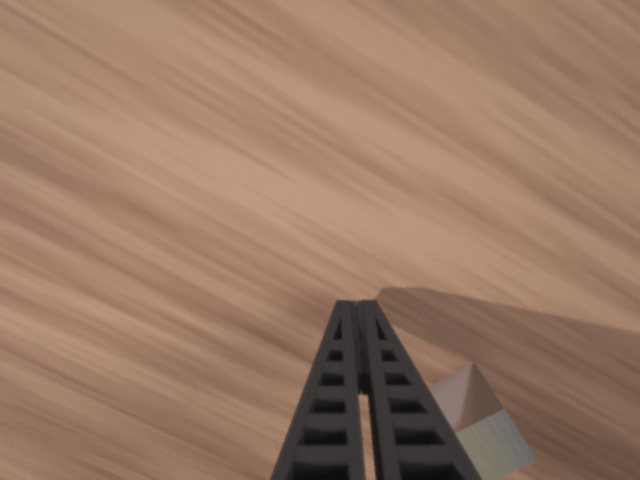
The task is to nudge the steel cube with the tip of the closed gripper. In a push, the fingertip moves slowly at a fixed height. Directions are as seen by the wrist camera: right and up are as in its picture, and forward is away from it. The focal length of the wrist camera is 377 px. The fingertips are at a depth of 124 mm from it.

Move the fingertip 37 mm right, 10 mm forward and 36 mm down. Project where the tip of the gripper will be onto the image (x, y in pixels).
[457, 407]

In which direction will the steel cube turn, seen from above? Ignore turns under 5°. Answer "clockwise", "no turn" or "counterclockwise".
no turn

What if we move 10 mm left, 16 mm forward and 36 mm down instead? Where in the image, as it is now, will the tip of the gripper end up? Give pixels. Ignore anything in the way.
[323, 398]
